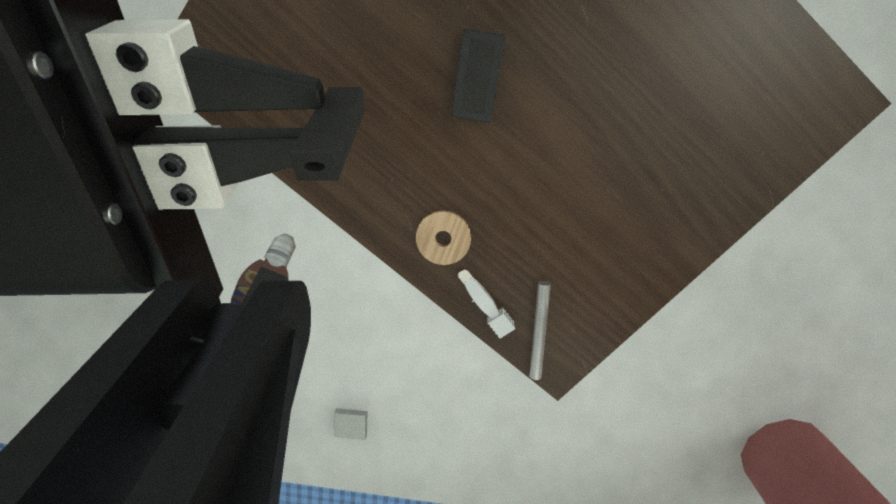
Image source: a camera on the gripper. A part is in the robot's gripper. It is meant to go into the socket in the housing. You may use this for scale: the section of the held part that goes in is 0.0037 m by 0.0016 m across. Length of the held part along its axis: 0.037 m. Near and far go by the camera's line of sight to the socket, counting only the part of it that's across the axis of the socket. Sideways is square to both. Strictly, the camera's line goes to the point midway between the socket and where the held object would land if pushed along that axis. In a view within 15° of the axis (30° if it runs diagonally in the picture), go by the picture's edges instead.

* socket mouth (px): (314, 166)
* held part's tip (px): (288, 236)
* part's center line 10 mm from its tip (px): (269, 273)
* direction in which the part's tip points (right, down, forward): [0.02, -0.59, 0.80]
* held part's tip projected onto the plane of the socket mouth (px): (315, 177)
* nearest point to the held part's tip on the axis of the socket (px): (286, 224)

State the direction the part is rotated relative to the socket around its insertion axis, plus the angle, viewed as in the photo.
clockwise, 29°

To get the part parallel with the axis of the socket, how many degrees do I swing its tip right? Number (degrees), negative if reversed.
-1

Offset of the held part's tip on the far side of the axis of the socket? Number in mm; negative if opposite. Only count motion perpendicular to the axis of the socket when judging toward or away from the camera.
2

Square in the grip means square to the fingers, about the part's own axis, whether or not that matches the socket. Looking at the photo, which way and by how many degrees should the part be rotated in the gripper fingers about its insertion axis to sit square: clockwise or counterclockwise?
counterclockwise, 29°

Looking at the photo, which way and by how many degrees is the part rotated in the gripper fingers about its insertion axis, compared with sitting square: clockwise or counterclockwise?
clockwise, 29°
